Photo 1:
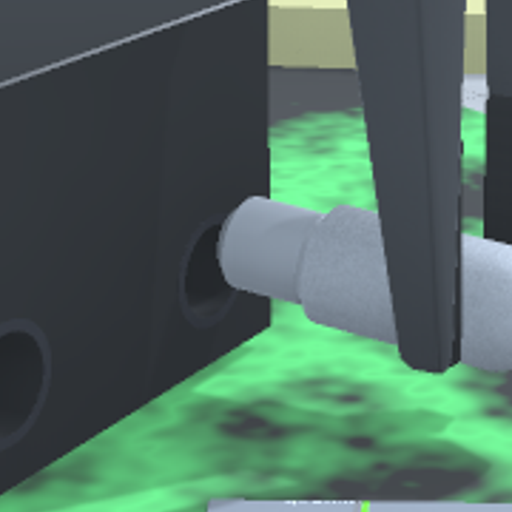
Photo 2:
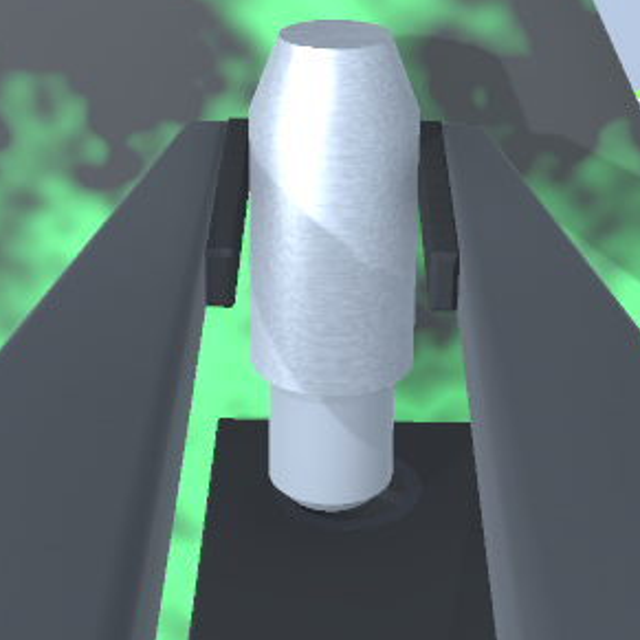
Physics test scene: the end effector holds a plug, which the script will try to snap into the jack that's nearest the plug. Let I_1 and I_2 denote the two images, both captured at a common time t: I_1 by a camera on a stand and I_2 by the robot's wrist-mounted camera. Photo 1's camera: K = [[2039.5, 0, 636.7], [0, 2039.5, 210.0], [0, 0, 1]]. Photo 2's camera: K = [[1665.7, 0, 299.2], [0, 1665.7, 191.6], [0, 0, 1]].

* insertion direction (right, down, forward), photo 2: [-0.01, 0.92, 0.40]
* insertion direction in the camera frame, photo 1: [-0.92, -0.18, 0.35]
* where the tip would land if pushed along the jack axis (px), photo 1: [219, 235]
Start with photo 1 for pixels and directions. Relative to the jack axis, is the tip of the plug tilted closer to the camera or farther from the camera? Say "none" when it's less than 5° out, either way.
none
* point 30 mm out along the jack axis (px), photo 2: [352, 211]
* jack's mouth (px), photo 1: [212, 270]
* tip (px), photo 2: [330, 488]
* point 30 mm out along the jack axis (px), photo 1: [421, 316]
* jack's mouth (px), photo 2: [346, 486]
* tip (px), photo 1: [235, 239]
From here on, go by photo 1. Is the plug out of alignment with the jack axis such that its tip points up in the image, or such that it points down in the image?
up
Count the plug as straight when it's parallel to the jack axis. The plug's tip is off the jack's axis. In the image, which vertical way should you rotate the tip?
Down
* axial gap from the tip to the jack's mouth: 2.5 mm
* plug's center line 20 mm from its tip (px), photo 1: [374, 275]
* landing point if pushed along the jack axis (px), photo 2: [330, 510]
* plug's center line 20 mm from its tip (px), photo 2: [332, 300]
